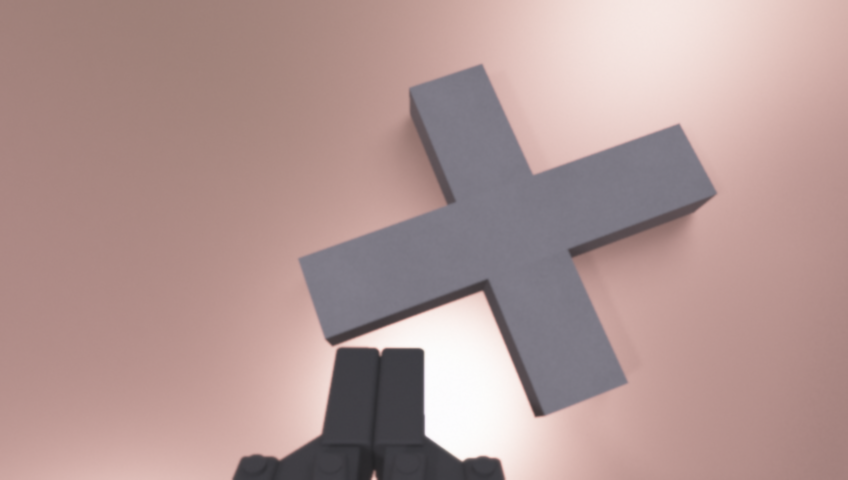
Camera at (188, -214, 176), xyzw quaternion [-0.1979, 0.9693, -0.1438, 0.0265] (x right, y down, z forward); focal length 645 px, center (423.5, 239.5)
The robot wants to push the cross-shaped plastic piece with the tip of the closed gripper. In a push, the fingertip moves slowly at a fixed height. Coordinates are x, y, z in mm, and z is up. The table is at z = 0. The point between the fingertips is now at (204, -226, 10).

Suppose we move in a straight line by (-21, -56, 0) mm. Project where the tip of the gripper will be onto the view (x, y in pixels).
(533, 206)

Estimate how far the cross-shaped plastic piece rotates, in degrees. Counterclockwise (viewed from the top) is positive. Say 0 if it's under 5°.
0

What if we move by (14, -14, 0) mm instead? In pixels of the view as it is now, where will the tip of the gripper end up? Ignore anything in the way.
(355, 295)

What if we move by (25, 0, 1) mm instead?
(293, 326)

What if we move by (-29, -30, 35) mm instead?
(554, 268)

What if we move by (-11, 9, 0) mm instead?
(405, 418)

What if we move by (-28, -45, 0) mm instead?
(544, 249)

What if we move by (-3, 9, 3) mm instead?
(376, 402)
